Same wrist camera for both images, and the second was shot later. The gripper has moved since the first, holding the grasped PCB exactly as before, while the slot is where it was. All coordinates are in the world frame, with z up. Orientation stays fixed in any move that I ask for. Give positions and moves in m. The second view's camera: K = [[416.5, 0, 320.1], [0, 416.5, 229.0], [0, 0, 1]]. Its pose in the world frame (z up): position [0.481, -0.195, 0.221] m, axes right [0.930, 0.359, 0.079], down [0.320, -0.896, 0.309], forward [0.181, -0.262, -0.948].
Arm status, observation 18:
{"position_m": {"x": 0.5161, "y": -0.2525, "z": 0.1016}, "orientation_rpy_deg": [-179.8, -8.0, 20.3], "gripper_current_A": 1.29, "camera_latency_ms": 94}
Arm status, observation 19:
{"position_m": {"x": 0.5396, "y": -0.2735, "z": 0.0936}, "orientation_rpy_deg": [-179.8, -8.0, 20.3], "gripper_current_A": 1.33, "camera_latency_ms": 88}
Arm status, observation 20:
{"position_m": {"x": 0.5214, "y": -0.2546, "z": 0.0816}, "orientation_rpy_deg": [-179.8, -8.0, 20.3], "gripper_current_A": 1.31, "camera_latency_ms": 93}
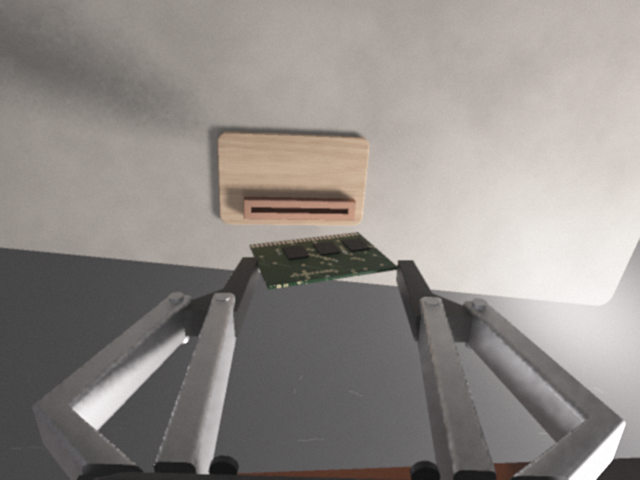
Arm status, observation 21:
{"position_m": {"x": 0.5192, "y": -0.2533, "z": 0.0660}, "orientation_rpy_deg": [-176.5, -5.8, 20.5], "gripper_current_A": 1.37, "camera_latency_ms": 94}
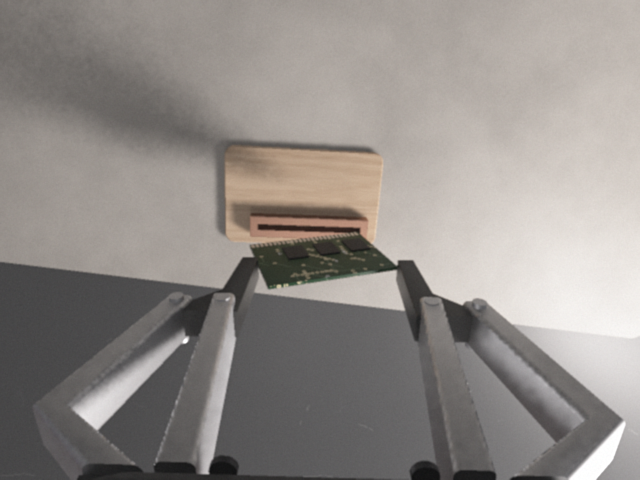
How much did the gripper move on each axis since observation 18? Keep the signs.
{"x": 0.0031, "y": -0.0008, "z": -0.0356}

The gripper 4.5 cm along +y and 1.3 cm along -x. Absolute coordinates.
{"x": 0.5062, "y": -0.2083, "z": 0.0660}
